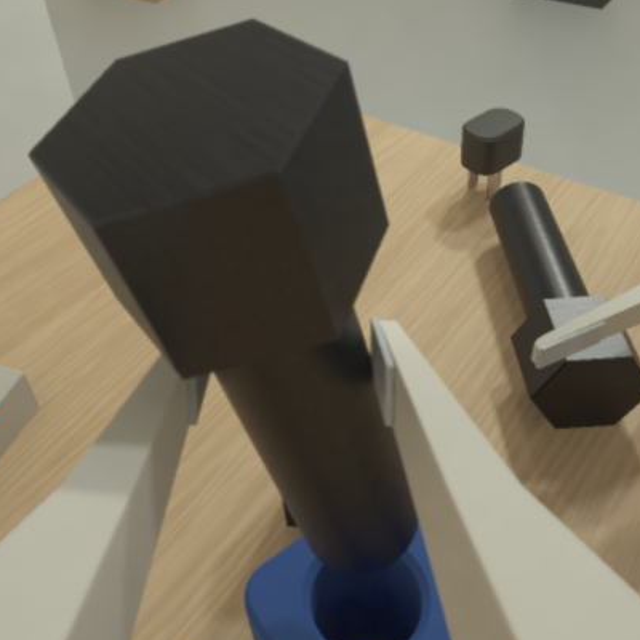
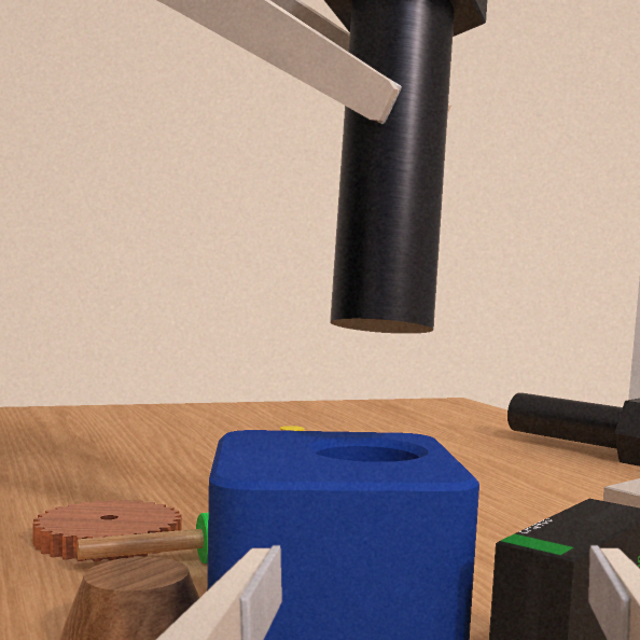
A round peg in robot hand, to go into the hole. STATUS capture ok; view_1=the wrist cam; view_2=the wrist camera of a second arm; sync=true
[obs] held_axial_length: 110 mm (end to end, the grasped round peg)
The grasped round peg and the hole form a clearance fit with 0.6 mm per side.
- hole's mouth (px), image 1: (365, 595)
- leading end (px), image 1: (359, 514)
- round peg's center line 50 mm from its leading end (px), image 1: (301, 380)
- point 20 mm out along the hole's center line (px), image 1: (362, 552)
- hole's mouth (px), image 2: (368, 448)
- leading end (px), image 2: (382, 326)
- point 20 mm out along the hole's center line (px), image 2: (371, 371)
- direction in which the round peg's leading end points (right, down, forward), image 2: [-0.06, 1.00, -0.03]
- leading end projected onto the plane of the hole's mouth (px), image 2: (376, 450)
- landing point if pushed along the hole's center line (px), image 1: (364, 585)
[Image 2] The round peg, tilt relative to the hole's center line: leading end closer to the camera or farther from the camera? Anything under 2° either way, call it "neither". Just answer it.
closer
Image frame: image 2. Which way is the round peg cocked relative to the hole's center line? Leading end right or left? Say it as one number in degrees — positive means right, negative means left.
-1
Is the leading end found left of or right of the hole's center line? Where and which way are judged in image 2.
right
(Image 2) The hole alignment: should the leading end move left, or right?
left
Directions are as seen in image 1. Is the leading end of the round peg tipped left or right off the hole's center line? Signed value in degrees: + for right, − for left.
10
